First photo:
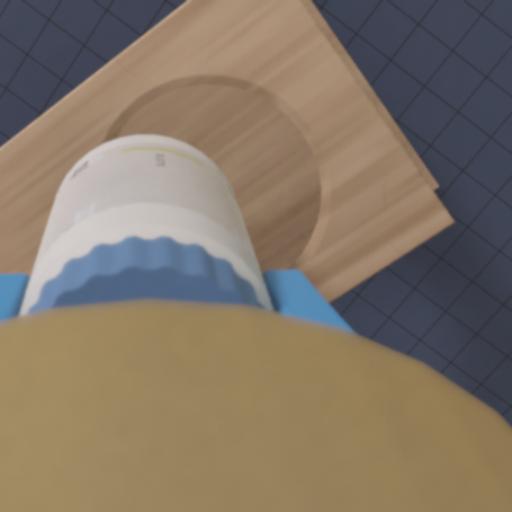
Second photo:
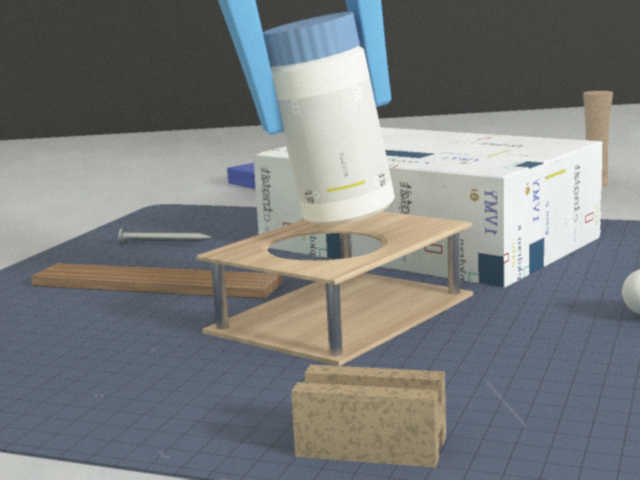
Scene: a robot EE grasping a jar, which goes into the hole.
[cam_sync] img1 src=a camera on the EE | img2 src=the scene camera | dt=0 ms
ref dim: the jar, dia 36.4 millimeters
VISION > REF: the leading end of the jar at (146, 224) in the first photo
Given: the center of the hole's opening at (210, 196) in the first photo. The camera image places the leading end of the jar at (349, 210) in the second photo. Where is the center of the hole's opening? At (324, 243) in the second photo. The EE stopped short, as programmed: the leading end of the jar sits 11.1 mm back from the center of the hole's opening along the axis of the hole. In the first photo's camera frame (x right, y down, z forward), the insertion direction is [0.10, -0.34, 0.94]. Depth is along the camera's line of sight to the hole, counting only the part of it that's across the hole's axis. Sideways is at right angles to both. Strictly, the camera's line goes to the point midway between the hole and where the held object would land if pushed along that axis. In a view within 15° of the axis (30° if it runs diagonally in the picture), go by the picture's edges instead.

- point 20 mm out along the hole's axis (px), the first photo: (198, 223)
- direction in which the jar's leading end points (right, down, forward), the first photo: [-0.08, -0.34, 0.94]
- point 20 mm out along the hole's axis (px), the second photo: (322, 192)
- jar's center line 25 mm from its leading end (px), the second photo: (335, 149)
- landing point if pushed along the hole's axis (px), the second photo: (350, 238)
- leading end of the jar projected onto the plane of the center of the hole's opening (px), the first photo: (155, 209)

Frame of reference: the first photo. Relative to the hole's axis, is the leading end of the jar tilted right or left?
left

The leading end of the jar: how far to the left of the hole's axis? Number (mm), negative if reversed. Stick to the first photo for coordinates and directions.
9

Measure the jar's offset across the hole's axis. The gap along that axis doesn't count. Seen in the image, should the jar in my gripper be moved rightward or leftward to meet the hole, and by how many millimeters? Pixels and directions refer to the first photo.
Rightward, 9 mm

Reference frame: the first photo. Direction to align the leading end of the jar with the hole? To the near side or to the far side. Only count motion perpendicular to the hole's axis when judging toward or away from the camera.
near side

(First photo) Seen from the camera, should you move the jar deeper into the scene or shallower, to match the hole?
Shallower
